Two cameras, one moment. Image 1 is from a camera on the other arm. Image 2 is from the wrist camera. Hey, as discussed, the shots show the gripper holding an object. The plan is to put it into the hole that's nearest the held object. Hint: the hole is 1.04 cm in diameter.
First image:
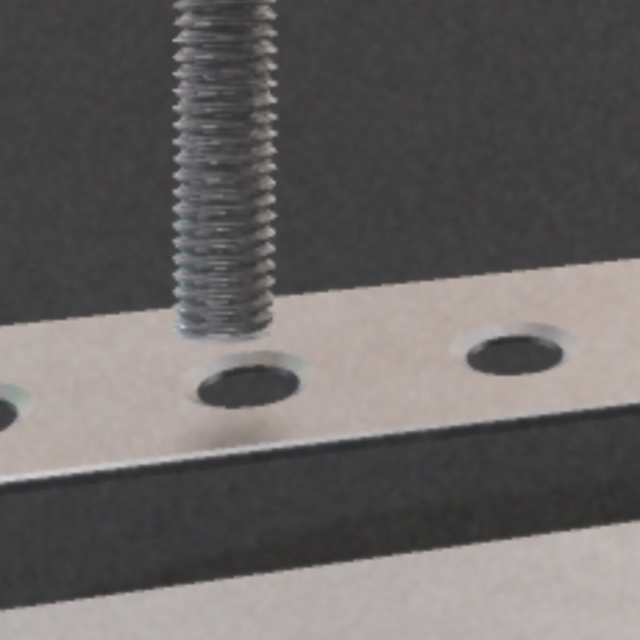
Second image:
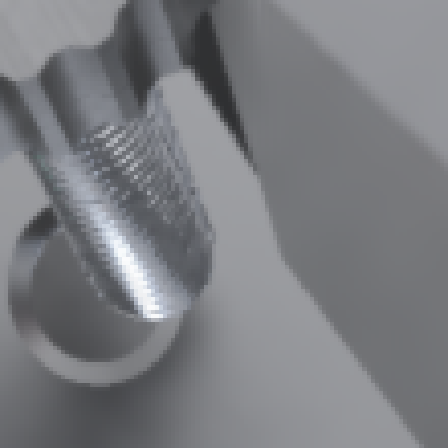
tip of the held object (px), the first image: [224, 332]
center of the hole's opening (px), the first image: [247, 378]
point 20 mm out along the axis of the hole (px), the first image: [232, 195]
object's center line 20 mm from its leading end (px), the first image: [225, 133]
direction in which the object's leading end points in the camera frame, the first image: [-0.04, 0.99, 0.15]
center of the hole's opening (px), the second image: [96, 284]
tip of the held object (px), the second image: [151, 252]
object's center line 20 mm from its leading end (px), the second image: [105, 149]
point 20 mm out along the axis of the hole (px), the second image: [96, 186]
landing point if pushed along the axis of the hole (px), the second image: [149, 284]
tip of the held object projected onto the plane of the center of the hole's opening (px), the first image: [229, 395]
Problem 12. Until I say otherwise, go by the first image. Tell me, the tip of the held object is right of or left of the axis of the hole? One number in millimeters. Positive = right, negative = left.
-2
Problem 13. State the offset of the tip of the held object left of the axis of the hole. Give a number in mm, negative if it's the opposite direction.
2
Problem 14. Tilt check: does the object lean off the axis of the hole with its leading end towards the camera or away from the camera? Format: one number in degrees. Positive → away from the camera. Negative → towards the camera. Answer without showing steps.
-9
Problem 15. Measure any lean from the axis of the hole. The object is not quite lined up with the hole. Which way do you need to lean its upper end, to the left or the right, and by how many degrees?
To the left, 5°
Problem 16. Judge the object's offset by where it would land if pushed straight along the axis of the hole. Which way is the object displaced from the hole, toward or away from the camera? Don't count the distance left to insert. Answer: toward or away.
toward
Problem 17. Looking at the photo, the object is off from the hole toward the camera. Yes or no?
Yes
